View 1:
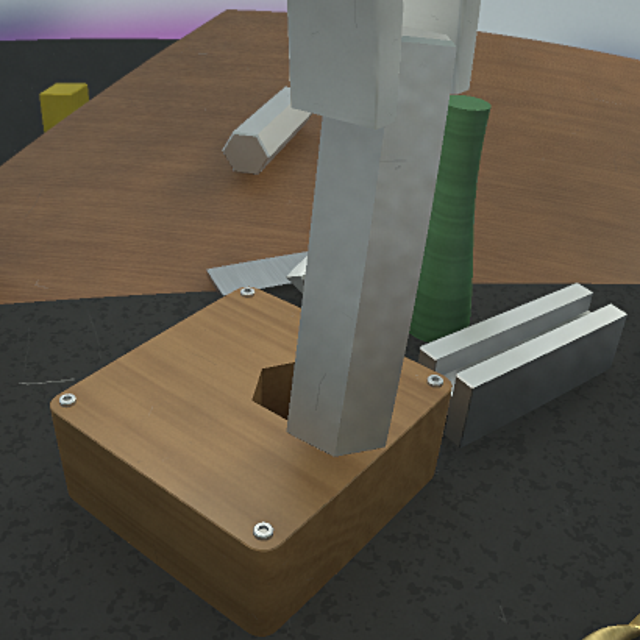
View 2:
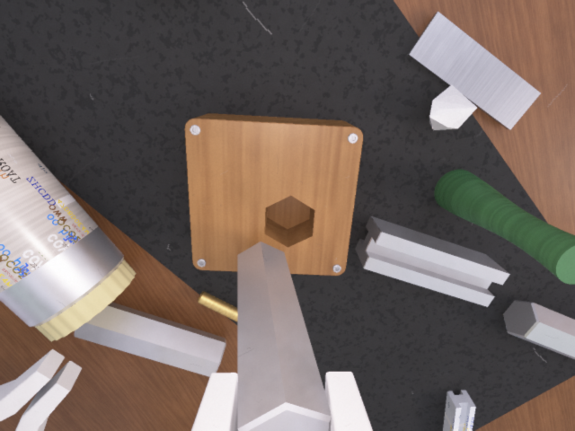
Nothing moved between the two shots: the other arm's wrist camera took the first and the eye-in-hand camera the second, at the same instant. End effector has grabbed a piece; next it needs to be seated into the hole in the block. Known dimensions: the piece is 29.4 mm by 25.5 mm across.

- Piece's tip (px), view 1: (337, 427)
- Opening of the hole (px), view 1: (302, 389)
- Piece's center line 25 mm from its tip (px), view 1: (350, 343)
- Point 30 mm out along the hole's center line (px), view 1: (306, 302)
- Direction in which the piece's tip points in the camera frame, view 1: [-0.06, 0.82, 0.57]
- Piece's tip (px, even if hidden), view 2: (261, 264)
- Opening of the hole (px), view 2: (289, 222)
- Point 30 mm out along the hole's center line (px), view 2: (290, 246)
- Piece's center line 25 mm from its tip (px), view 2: (264, 289)
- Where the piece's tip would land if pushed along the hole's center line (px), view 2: (262, 257)
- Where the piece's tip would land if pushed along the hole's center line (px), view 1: (334, 450)

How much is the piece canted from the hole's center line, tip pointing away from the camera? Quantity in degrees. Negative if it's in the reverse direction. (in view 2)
1.0

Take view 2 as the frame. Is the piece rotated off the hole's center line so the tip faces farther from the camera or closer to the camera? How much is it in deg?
1.0° farther

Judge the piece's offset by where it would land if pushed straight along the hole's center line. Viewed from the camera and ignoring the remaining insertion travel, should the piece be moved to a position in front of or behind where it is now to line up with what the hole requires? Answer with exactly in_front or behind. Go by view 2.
in_front

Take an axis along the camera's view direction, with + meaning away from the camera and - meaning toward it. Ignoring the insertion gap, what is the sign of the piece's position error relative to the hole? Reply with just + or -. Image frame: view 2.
+

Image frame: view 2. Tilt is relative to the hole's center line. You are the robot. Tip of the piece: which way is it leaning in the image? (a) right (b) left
b

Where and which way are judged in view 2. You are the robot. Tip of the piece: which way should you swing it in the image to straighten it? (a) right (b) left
a

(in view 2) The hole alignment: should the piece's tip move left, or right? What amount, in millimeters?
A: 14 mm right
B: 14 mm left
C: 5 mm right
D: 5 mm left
A

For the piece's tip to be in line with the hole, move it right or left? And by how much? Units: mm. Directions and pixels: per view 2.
14 mm right

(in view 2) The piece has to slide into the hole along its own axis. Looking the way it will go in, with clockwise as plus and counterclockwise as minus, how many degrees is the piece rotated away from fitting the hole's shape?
-2.8°

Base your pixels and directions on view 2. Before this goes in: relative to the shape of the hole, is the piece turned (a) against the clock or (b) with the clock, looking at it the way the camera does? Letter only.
a

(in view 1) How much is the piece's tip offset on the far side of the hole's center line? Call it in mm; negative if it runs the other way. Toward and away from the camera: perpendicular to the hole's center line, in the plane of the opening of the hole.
-25

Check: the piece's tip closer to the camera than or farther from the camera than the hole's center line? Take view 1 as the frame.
Closer

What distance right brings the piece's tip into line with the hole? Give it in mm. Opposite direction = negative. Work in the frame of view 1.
-10
